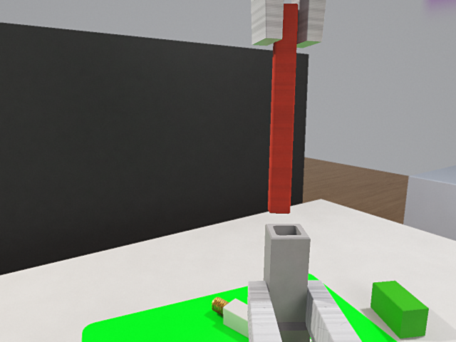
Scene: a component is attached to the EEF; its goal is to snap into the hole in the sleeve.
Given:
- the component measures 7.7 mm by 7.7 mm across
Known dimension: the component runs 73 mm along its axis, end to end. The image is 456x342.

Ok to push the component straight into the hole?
Not yet. Swing the component's back end 7° toward the camera, pivoting on its tip. Twist it 5° counterclockwise, as seen from its back end. Shift the component 3.0 mm right and 16.4 mm toward the camera. Then guide it straight in.
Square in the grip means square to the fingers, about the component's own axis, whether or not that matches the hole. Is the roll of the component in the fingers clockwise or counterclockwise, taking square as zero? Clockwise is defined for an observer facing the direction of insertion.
Clockwise
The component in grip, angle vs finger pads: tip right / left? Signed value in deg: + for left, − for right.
3
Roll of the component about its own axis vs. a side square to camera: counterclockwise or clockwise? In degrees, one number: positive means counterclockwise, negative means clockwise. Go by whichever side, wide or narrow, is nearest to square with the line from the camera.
7
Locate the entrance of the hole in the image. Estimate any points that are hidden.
(286, 230)
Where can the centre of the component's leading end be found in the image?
(278, 211)
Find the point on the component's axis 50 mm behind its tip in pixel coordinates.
(283, 75)
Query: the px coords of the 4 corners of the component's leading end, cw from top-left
(267, 209), (287, 209), (290, 214), (269, 213)
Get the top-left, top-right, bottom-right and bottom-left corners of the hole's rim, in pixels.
(272, 225), (296, 225), (302, 235), (276, 235)
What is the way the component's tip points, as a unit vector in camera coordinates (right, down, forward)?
[-0.02, 1.00, 0.10]
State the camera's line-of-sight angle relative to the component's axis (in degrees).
78°
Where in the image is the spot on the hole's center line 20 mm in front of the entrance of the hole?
(289, 169)
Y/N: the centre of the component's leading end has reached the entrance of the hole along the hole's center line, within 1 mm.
Yes
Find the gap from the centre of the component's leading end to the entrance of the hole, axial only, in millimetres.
0.6 mm
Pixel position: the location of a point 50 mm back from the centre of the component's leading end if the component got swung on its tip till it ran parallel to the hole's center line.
(284, 72)
